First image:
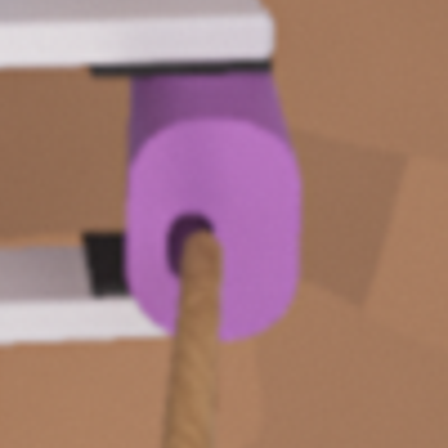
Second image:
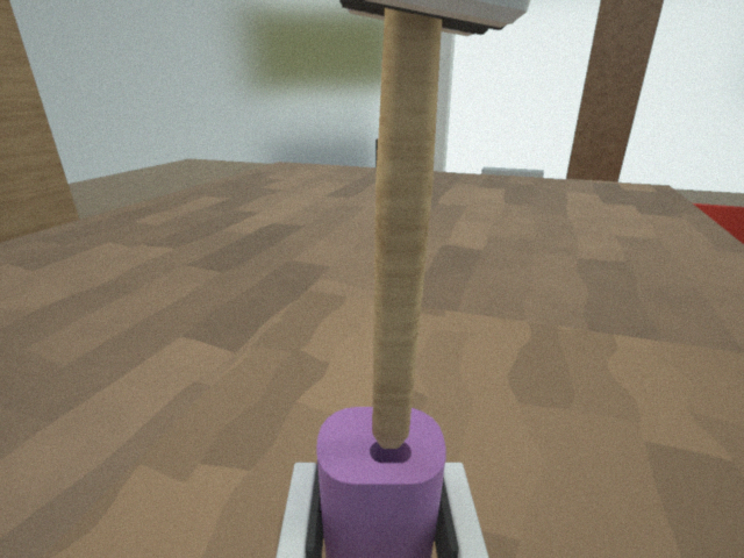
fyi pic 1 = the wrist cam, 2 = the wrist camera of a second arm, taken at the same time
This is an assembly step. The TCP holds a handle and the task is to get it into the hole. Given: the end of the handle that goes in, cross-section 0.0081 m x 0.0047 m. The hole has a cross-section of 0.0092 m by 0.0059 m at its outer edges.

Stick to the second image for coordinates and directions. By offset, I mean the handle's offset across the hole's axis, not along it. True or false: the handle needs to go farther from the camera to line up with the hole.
False

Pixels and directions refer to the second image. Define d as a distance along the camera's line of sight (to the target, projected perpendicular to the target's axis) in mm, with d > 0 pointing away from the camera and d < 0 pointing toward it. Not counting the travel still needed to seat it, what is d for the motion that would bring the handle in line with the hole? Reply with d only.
-1.6

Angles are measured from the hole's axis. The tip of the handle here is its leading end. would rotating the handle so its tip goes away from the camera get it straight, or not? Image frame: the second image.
no

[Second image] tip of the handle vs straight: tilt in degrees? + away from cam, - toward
+4.4°
